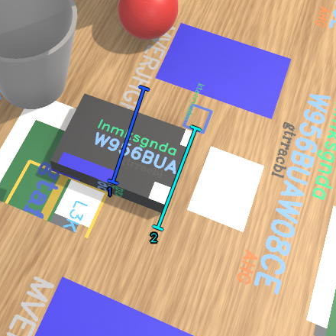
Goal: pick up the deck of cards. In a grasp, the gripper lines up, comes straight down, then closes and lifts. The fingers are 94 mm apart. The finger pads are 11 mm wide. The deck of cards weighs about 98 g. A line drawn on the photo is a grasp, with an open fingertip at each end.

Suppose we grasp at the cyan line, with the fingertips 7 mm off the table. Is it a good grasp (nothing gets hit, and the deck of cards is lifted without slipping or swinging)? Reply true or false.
true
